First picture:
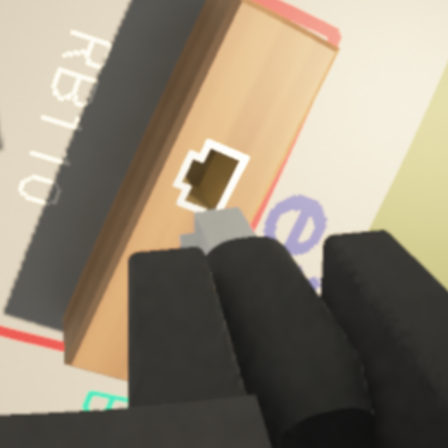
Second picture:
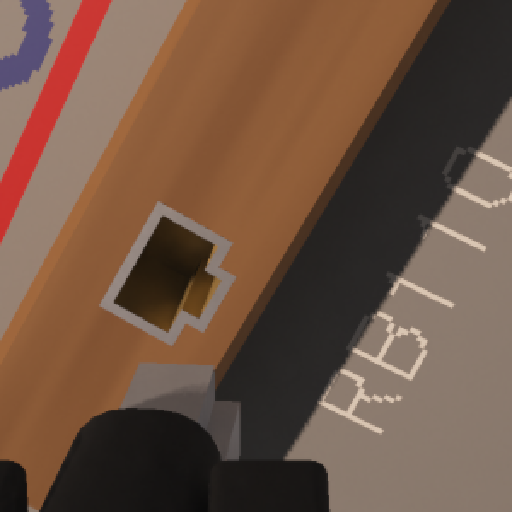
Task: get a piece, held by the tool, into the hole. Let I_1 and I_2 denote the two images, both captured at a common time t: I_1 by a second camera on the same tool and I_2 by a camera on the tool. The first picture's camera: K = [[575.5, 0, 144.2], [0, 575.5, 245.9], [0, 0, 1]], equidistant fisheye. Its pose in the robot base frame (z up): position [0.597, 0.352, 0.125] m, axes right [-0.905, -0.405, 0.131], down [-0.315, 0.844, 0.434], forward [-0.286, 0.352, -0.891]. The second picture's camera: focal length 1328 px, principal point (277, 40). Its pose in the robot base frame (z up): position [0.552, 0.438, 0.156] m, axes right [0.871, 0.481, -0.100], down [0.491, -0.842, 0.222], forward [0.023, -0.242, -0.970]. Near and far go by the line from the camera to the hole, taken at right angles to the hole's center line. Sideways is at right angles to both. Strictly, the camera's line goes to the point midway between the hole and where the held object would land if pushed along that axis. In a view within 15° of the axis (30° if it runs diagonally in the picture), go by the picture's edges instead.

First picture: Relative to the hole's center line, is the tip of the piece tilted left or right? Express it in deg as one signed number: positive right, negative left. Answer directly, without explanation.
1
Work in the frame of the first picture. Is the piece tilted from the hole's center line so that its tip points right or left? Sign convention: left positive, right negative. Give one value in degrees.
-1
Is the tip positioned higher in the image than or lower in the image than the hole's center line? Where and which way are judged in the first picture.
higher
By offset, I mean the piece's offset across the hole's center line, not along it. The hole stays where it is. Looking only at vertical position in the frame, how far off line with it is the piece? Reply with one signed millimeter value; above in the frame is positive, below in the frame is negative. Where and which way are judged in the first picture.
+0.8 mm
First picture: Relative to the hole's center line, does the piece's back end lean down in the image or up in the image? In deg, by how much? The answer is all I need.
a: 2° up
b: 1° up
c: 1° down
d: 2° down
d
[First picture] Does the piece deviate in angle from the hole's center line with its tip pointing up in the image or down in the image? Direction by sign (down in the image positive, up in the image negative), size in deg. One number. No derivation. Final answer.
-2
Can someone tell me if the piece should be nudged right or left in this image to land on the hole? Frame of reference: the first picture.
It should be nudged right.
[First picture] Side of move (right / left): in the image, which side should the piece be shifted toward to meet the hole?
Right
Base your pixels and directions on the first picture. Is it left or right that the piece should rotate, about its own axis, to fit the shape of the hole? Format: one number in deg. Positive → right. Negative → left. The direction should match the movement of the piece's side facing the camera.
29
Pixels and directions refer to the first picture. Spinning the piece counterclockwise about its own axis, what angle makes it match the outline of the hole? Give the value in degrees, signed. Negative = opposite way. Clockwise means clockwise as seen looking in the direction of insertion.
-29
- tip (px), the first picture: (216, 244)
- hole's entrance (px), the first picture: (212, 180)
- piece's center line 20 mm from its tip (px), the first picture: (254, 322)
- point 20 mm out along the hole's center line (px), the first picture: (241, 220)
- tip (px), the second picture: (178, 424)
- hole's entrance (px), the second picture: (165, 274)
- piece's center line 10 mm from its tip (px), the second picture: (158, 482)
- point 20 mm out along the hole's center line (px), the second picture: (127, 356)
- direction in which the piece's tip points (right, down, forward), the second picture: [0.08, -0.19, 0.98]
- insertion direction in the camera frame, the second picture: [0.10, -0.22, 0.97]
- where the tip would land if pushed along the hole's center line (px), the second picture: (224, 288)
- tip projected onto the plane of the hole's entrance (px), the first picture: (179, 177)
